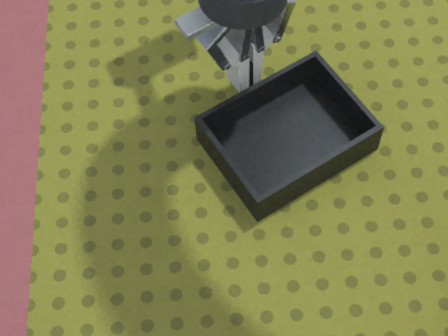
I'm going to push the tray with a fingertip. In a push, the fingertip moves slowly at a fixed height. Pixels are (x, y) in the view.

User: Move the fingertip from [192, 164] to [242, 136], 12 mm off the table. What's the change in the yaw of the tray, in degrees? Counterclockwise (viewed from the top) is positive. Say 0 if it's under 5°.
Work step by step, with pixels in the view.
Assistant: In the view, it goes mostly right.
The center of mass is at [287, 136].
The push's line passes above the center of mass.
Pushing right, above the center of mass, turns it clockwise.
Answer: -6
